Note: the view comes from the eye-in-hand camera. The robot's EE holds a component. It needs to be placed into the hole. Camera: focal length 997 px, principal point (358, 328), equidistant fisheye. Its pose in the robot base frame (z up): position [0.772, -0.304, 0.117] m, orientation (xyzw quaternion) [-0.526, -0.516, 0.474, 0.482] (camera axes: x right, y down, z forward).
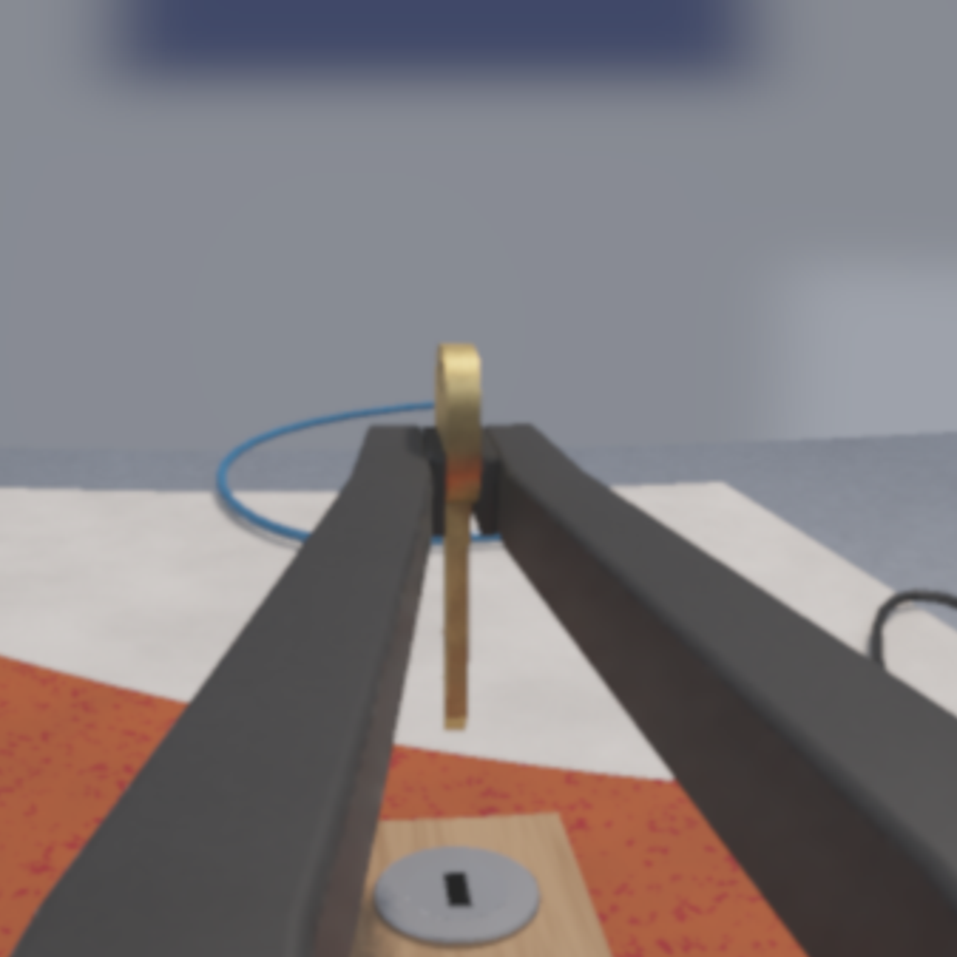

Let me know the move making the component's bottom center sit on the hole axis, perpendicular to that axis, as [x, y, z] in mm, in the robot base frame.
[1.3, 1.2, 0.0]
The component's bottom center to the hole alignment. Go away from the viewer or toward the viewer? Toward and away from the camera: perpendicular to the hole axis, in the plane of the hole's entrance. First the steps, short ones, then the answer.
Bottom at (454, 727), hole at (457, 889)
Gap along the axis ≈ 24.7 mm
Pushed straight in, it lands at (447, 884)
Its miss has a component of 4.9 px away from the viewer
Scale that way ≈ 4.32 px/mm
Offset = 4.9 / 4.32 = 1.1 mm
So: toward
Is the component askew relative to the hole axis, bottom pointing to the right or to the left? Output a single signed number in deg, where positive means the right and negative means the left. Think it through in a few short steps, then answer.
Bottom at (454, 727)
30 mm back along its center line: (456, 492)
If it were straight, that would be at (460, 495)
The difference has a component of 4.4 px to the left
At about 8.61 px/mm, that's 4.4 / 8.61 = 0.5 mm
Its top leans asin(0.5 / 30) = 1° that way, so its bottom points to the right
So: 1
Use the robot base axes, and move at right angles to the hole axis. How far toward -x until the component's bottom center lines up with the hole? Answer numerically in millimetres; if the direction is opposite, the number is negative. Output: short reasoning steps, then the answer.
Move to the right ≈ 1.4 mm, along [0.13, 0.99, 0.00]
Move away from the viewer ≈ -1.1 mm, along [-0.99, 0.13, 0.00]
x: 1.4 × 0.13 + -1.1 × -0.99 = 1.3 mm
So: -1.3
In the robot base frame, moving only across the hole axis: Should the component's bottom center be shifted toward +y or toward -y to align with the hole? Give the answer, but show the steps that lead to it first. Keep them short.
Move to the right ≈ 1.4 mm, along [0.13, 0.99, 0.00]
Move away from the viewer ≈ -1.1 mm, along [-0.99, 0.13, 0.00]
y: 1.4 × 0.99 + -1.1 × 0.13 = 1.2 mm
So: +y
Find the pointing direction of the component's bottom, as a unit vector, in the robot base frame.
[0.06, 0.01, -1.00]
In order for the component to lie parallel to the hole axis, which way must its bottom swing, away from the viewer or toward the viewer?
away
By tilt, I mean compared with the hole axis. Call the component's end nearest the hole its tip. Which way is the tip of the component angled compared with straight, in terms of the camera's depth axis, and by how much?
Toward the camera, 4°
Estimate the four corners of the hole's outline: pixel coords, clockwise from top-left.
(442, 873), (465, 872), (472, 906), (448, 908)
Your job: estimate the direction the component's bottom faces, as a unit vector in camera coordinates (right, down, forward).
[0.01, 1.00, 0.02]
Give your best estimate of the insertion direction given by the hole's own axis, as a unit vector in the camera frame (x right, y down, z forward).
[0.00, 1.00, 0.08]
